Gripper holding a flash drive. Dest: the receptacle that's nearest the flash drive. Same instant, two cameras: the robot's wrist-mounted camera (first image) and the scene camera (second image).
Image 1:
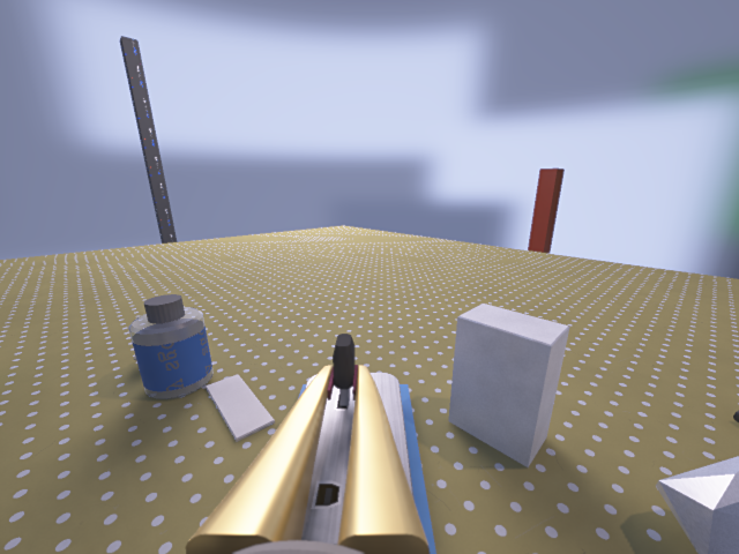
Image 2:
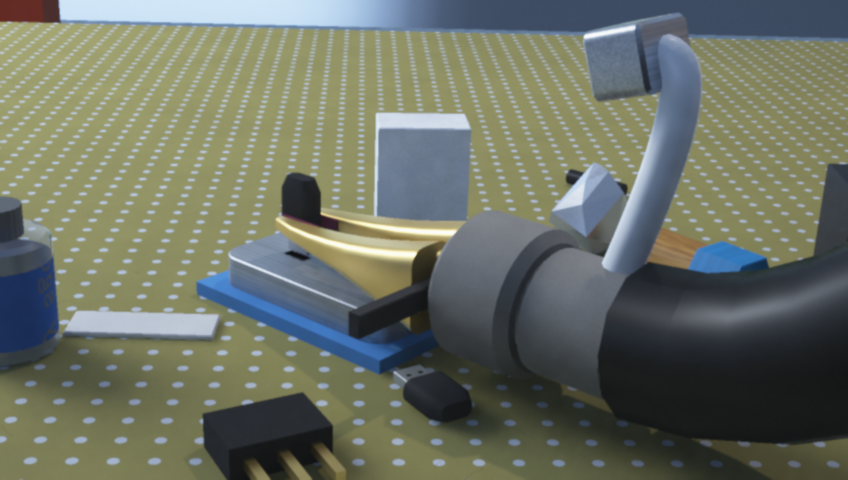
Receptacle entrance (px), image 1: (342, 401)
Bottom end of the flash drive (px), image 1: (345, 398)
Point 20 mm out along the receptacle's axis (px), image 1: (340, 367)
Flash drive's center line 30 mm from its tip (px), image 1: (343, 347)
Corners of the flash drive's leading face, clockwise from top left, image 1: (342, 391), (350, 391), (349, 406), (340, 406)
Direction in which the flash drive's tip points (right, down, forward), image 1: [0.00, 0.95, 0.30]
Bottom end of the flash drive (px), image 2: (301, 250)
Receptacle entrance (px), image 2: (297, 255)
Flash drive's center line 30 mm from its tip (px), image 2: (301, 186)
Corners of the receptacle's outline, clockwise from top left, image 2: (283, 253), (291, 250), (311, 257), (303, 260)
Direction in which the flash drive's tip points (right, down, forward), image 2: [-0.03, 0.93, 0.36]
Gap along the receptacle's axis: 2 mm
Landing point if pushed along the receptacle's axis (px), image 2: (301, 254)
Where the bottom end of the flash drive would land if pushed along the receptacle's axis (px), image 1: (345, 401)
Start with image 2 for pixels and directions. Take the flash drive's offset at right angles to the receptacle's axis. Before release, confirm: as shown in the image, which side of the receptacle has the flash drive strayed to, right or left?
Right
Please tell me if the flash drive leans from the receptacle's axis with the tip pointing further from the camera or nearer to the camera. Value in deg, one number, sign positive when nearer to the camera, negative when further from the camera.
0.0
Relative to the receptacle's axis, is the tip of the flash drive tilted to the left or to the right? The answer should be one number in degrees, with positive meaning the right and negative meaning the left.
0.0
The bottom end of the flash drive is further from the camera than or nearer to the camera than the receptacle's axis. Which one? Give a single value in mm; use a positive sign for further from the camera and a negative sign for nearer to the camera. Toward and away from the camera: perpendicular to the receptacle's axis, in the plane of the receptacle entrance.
1
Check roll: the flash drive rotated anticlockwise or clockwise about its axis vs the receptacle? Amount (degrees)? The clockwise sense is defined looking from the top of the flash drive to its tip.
0.0°
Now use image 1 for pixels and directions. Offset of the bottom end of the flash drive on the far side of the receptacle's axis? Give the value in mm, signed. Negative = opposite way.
-1
